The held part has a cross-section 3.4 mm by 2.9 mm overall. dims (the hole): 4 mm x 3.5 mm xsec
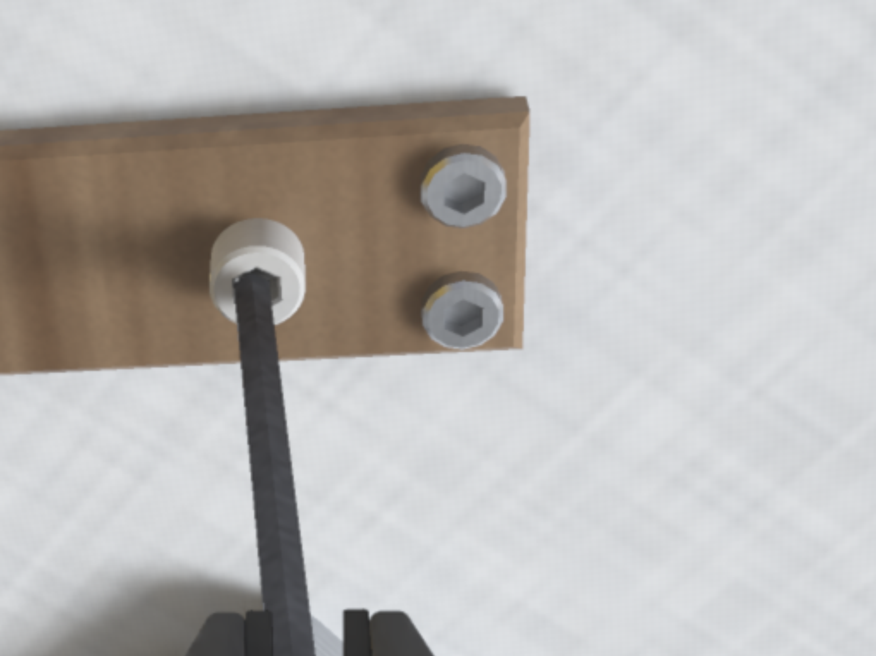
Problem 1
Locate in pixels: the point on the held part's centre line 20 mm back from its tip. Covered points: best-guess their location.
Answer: x=267, y=431
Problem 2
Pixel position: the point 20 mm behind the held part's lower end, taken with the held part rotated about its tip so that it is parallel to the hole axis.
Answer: x=248, y=431
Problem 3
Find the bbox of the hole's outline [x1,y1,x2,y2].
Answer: [235, 270, 278, 309]
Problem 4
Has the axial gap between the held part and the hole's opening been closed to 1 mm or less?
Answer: yes
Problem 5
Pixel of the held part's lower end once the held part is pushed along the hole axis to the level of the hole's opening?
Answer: x=251, y=287
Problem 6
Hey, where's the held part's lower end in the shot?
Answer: x=251, y=289
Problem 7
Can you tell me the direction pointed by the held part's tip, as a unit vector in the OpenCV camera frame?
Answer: [-0.01, -0.59, 0.81]
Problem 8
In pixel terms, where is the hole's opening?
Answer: x=256, y=290
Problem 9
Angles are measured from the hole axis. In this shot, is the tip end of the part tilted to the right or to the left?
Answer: It's tilted to the left.
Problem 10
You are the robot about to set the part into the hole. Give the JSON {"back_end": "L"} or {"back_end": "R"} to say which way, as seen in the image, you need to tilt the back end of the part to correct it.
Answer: {"back_end": "L"}
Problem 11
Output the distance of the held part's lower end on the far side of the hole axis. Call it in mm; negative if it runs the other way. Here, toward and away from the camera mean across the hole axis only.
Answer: 0
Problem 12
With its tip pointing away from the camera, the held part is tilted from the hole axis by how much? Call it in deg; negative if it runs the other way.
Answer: 0
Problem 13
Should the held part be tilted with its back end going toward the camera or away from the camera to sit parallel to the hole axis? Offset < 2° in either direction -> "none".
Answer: none
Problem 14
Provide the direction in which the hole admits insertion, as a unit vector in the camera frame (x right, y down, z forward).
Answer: [0.06, -0.59, 0.81]
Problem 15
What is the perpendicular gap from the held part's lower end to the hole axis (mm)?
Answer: 0
